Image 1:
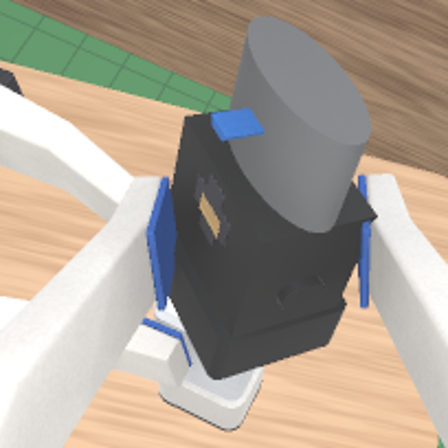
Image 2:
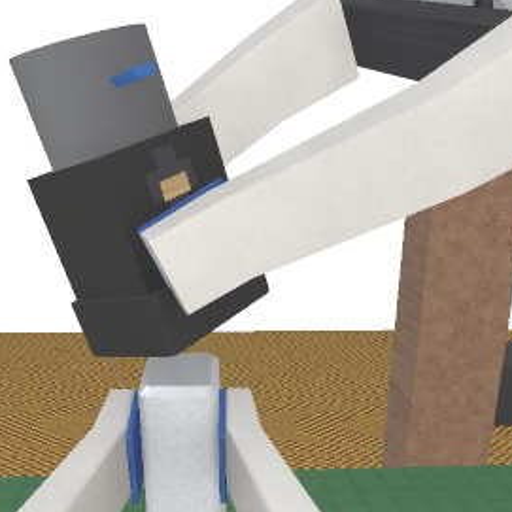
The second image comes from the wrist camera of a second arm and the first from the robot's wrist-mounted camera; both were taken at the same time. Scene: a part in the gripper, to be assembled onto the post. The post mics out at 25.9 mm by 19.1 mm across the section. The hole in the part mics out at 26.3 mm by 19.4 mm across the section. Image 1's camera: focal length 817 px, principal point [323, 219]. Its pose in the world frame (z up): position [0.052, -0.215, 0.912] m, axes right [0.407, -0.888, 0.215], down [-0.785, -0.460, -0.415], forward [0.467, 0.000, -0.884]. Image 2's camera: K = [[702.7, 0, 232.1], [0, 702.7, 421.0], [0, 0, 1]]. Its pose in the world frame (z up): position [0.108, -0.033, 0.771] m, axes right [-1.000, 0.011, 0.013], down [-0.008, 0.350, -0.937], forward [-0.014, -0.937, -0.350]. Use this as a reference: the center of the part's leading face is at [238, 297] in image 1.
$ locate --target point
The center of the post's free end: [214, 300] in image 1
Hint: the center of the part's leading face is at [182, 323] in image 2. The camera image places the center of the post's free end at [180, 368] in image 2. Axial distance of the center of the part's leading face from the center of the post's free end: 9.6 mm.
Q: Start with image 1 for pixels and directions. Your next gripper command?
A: Swing the part's tail end 7° left and 15° towards the camera, pivoting on its leading end. Roll it 40° counterclockwise, as seen from its tail end. Shift the part 5.7 mm left and 2.9 mm away from the camera. Then slide it straight on.
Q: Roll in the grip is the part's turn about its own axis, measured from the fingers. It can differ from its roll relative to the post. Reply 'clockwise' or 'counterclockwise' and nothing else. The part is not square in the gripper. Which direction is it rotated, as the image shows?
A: counterclockwise
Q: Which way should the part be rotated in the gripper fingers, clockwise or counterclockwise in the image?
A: Clockwise
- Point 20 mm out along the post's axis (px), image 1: [216, 265]
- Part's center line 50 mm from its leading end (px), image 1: [288, 138]
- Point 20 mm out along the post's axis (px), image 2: [177, 289]
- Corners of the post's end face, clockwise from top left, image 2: [153, 353], [211, 352], [210, 385], [145, 386]
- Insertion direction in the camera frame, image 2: [0.01, 0.90, 0.44]
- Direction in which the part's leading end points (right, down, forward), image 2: [0.30, 0.86, 0.41]
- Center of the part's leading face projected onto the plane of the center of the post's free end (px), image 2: [183, 359]
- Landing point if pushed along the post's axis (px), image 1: [237, 313]
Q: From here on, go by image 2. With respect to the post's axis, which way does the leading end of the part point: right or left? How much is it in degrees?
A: Right, 17°
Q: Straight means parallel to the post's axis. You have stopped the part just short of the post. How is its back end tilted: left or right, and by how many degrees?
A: Left, 17°
